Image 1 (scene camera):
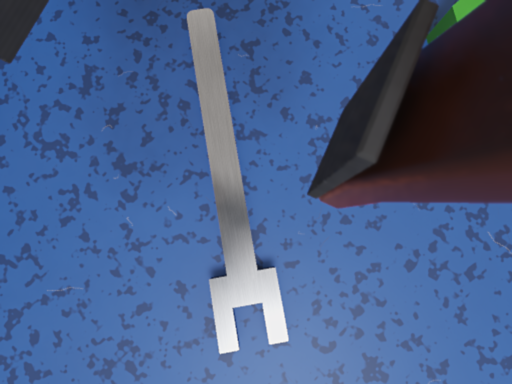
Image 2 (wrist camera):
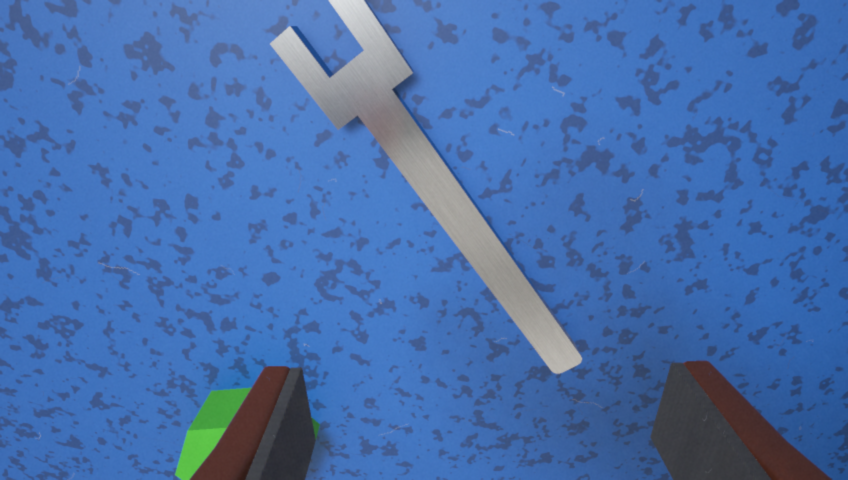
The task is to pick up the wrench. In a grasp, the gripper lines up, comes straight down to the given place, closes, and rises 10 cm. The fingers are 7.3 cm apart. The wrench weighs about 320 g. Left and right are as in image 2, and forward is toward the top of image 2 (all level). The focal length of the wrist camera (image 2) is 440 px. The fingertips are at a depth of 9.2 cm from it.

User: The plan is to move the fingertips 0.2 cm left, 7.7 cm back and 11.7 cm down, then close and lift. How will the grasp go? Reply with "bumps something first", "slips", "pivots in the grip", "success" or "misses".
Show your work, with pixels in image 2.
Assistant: Open fingertips: (376, 340) and (515, 338)
Their height above the table: 0.5 cm
Way in: a finger hits the wrench at (522, 328).
Answer: bumps something first

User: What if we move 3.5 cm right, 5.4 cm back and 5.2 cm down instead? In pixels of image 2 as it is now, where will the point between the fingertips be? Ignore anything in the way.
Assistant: (553, 403)

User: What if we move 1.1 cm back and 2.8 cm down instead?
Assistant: (469, 353)
